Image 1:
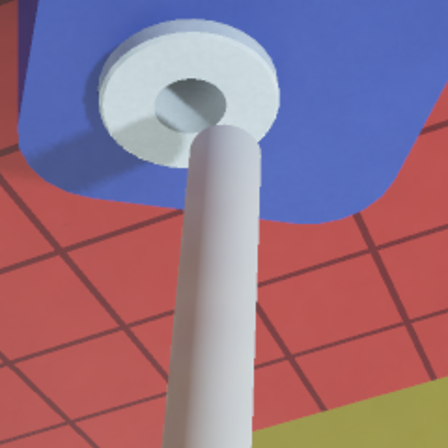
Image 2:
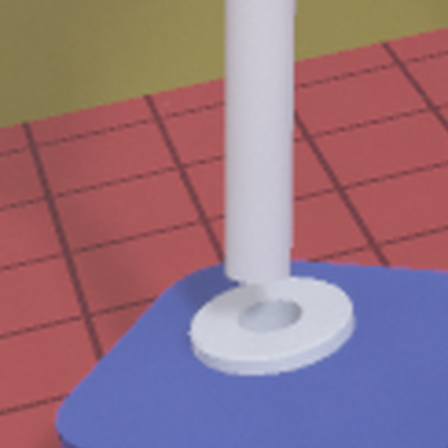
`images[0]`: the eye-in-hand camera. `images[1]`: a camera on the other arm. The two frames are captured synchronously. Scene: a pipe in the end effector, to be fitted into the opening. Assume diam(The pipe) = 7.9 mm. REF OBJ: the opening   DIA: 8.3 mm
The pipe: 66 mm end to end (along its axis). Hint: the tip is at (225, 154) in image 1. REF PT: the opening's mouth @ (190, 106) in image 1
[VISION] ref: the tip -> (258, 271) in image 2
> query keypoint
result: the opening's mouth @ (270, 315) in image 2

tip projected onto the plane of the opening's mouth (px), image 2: (269, 328)
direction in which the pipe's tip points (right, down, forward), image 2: [-0.06, 0.88, 0.48]
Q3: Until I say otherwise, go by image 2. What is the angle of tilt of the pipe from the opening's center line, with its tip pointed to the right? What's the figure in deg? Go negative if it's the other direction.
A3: -10.8
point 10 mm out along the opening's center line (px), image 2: (256, 245)
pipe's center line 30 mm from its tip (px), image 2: (259, 29)
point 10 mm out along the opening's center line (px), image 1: (197, 172)
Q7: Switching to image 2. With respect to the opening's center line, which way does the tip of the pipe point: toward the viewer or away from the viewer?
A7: toward
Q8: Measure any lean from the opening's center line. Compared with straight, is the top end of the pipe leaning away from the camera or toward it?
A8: Away
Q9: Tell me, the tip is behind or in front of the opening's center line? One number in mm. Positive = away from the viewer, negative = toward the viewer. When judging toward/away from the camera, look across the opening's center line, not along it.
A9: -3
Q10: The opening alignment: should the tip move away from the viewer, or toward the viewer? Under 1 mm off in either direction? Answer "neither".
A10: away
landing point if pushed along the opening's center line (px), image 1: (219, 102)
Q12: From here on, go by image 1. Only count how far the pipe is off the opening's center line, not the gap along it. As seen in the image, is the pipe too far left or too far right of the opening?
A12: Too far right
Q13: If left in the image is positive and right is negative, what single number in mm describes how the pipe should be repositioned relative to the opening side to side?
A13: +3 mm
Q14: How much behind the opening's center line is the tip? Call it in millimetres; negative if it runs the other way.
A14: 0
